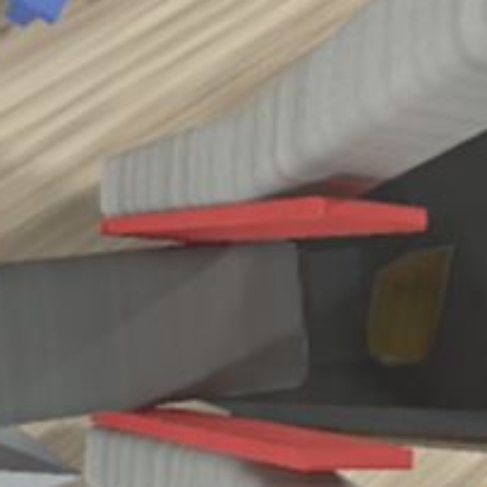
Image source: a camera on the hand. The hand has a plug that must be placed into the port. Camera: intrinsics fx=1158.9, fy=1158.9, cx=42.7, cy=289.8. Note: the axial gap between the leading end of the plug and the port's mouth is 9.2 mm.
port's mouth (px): [404, 308]
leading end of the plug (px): [339, 301]
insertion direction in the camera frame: [0.90, 0.30, 0.33]
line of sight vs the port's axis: 54 degrees
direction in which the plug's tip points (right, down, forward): [0.96, -0.10, 0.27]
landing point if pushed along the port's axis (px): [404, 324]

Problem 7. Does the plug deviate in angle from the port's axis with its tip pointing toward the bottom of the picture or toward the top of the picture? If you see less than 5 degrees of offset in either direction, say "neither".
up

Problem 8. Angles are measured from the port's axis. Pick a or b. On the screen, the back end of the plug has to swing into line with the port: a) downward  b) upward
b

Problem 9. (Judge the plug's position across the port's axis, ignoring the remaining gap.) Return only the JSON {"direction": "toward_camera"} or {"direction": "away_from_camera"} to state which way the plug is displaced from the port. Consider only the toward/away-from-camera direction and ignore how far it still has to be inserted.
{"direction": "toward_camera"}

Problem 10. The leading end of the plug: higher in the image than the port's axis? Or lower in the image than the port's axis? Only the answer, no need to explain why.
lower

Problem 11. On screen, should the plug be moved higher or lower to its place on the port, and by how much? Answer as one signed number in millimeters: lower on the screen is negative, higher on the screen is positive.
+2 mm

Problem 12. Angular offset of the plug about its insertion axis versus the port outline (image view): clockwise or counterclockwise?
clockwise

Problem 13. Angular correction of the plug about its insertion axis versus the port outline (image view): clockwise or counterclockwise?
counterclockwise
